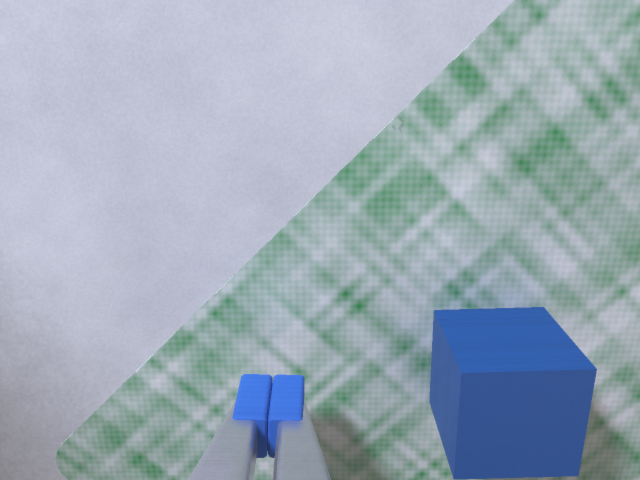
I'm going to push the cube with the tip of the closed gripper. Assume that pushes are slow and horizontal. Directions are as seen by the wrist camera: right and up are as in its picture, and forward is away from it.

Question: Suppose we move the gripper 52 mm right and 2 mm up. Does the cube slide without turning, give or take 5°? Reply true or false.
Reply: true
